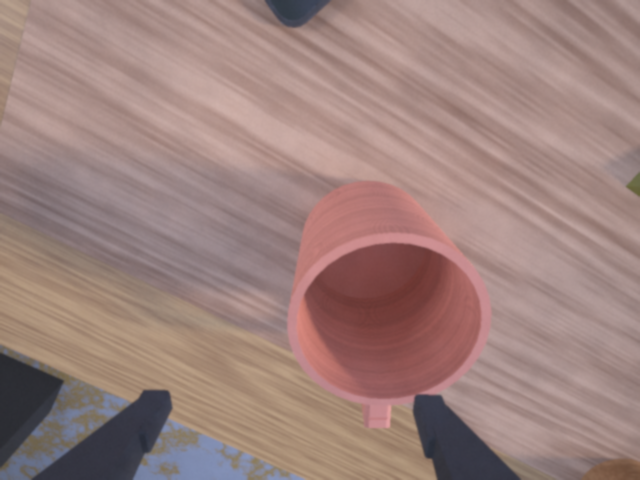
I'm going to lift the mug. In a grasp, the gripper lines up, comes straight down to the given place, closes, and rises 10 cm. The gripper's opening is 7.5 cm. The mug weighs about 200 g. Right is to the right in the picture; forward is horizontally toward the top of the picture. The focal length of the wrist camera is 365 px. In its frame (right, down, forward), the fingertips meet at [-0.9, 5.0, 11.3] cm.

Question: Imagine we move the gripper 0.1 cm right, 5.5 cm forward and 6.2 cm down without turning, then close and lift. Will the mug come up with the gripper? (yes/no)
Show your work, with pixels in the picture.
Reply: Open fingertips: [215, 181] and [395, 183]
Their height above the table: 5.0 cm
Way in: clear.
Between the pads: nothing. They close 0.7 cm to the side of it.
Answer: no

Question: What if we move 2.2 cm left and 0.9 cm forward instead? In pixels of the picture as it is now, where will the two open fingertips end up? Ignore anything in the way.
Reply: [96, 374] and [342, 378]

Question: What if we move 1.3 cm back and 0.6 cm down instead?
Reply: [185, 415] and [405, 419]

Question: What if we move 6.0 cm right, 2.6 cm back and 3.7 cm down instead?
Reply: [353, 382] and [529, 385]

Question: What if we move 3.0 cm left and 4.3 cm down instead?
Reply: [142, 320] and [319, 323]

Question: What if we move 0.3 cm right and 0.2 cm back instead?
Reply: [182, 403] and [422, 407]

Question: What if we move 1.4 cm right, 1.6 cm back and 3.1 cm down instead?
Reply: [242, 371] and [428, 374]

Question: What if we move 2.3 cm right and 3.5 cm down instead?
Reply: [263, 332] and [451, 335]

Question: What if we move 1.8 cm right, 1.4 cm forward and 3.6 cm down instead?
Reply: [250, 301] and [443, 304]
